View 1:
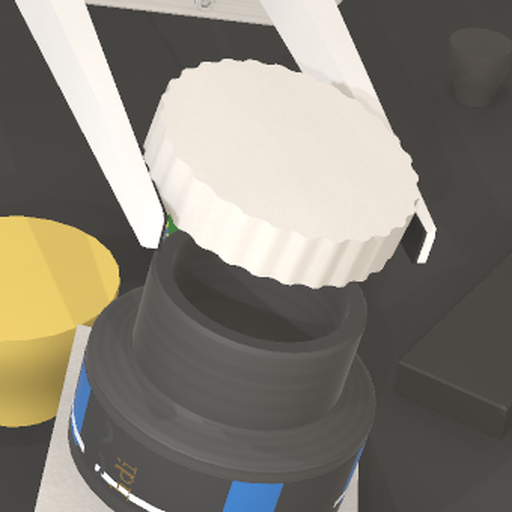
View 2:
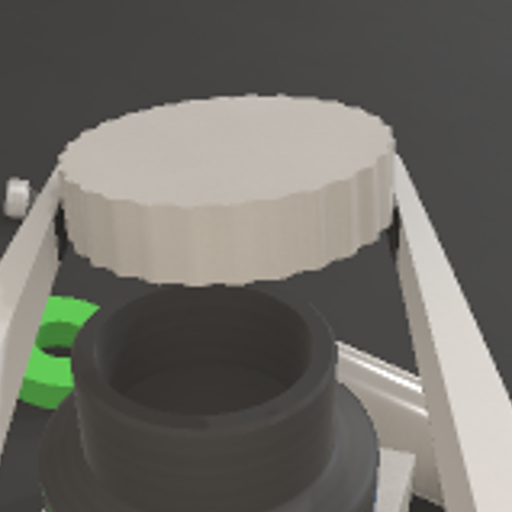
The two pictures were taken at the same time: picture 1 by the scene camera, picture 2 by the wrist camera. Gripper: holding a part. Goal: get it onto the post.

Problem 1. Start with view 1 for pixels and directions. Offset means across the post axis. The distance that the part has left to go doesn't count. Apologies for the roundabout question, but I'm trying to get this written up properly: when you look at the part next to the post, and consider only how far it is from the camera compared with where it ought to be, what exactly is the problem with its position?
It's too close to the camera
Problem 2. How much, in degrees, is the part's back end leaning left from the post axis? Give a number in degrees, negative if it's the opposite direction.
-6.0
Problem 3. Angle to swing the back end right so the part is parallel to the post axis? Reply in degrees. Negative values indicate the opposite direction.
-6.0
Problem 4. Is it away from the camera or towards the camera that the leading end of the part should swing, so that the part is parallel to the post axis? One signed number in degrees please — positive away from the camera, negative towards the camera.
-3.8
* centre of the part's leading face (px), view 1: (272, 193)
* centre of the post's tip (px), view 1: (262, 283)
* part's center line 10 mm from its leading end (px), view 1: (291, 151)
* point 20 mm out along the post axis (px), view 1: (288, 199)
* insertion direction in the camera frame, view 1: [-0.30, 0.73, 0.62]
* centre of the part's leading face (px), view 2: (230, 211)
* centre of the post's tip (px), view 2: (203, 343)
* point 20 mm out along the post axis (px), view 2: (199, 237)
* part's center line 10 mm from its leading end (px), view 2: (225, 148)
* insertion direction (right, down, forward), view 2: [0.00, 0.92, 0.39]
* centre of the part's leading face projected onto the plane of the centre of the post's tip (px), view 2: (233, 334)
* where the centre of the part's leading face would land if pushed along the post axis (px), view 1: (242, 291)
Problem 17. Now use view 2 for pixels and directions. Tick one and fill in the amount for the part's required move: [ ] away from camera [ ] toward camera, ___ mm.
Toward camera, 2.4 mm
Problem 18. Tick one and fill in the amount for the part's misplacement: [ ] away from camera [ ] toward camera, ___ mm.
Away from camera, 2.4 mm
